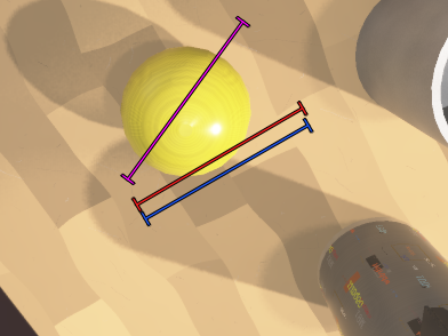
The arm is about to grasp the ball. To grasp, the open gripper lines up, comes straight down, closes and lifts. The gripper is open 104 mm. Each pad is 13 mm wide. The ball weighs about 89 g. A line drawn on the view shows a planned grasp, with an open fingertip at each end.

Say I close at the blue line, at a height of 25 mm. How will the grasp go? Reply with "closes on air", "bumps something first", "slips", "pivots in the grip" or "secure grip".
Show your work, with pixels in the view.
Open fingertips: (145, 218) and (308, 125)
Way in: clear.
Between the pads: nothing. They close 3 mm to the side of it.
Answer: closes on air
